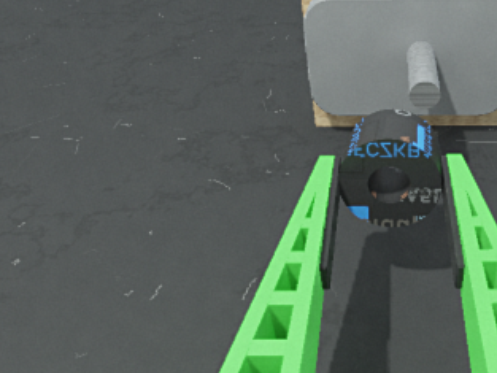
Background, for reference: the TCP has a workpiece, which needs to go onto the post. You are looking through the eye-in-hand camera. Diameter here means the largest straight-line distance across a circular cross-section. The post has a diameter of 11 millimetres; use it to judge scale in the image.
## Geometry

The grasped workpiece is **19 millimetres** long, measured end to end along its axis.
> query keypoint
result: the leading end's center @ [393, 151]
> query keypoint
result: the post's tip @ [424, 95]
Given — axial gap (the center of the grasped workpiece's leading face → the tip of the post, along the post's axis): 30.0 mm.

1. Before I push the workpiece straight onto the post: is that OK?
No. Tilt the workpiece's tail end 3° right and 7° farther from the camera, pivoting on its leading end. Shift the workpiece 1.1 cm right and 0.2 cm closer to the camera. Then push it straight on.
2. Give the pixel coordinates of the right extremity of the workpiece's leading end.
[439, 150]
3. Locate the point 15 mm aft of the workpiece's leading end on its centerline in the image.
[390, 177]
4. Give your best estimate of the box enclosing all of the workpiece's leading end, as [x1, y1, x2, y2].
[347, 109, 439, 189]
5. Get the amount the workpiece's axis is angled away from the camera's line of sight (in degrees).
29°
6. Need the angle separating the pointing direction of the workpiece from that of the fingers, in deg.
9°
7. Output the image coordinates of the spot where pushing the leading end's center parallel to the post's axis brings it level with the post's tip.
[393, 101]
